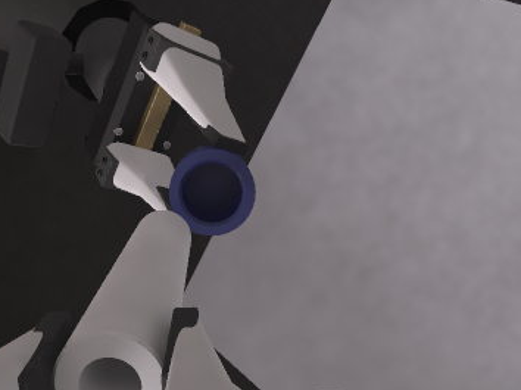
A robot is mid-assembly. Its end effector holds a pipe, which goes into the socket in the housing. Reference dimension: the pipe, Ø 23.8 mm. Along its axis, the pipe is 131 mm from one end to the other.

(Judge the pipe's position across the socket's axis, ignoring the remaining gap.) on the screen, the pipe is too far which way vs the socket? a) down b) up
a

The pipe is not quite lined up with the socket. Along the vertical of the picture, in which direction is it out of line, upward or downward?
Downward

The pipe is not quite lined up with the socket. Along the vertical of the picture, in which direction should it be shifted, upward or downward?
Upward

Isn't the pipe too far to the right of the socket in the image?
No

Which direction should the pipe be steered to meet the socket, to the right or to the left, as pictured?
It should be steered to the right.

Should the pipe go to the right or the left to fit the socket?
It should go to the right.
